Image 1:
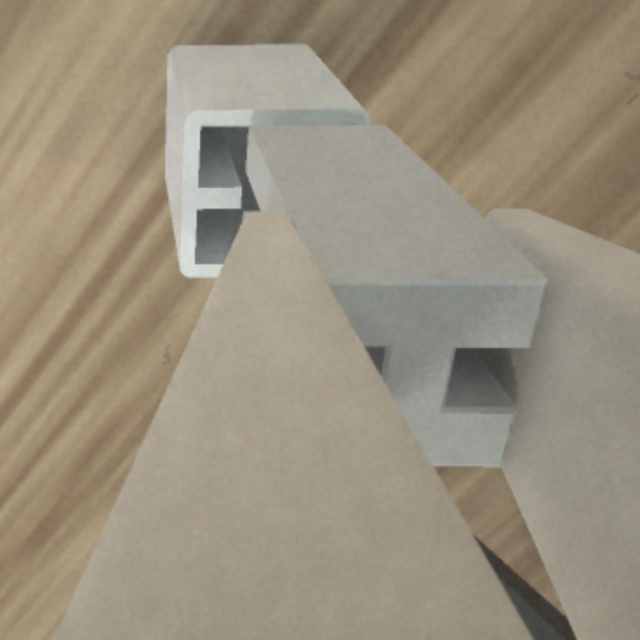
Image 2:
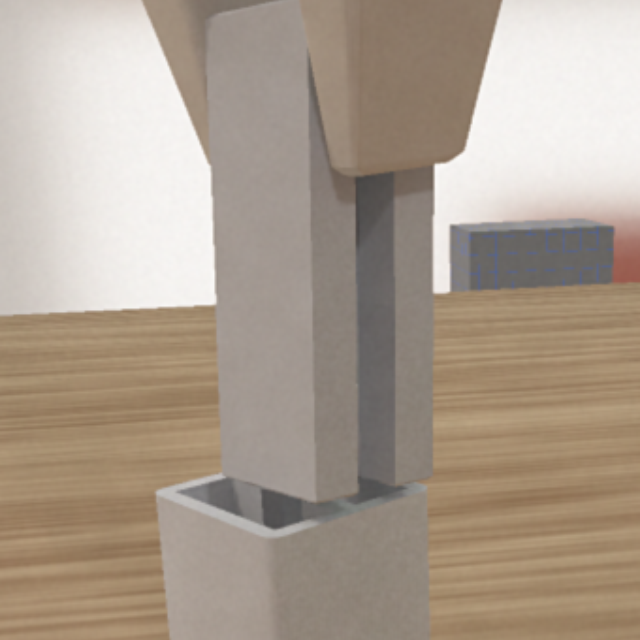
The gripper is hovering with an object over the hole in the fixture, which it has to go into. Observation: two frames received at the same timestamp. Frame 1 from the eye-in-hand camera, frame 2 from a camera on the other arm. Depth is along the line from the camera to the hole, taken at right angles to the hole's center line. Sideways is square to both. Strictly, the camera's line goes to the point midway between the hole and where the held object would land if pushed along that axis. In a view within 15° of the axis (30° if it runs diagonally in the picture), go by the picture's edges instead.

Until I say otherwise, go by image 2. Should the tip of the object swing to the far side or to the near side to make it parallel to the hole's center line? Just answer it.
far side
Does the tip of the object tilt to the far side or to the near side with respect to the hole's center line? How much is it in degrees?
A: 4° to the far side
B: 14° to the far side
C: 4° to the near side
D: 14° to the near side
C
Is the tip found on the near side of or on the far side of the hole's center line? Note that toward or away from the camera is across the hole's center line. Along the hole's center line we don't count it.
near side
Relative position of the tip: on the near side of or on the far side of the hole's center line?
near side
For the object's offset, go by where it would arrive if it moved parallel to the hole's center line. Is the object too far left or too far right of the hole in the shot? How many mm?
Right, 4 mm
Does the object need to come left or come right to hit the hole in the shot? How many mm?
Left, 4 mm
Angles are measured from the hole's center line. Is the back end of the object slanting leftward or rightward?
It slants rightward.
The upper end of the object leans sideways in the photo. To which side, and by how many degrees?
Right, 2°
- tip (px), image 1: (310, 190)
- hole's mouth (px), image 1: (270, 197)
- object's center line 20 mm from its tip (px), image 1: (342, 249)
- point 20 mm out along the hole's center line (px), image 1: (300, 268)
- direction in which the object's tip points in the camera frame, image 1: [0.03, -0.47, 0.88]
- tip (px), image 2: (327, 478)
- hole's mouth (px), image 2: (291, 489)
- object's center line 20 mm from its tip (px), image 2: (324, 293)
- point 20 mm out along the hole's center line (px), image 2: (280, 310)
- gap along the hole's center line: 0.2 cm
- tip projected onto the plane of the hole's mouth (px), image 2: (327, 494)
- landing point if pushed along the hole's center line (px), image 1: (307, 185)
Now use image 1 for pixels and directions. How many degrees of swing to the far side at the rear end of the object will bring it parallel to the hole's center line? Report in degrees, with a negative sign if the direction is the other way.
5
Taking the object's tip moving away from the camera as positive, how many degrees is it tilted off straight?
5°
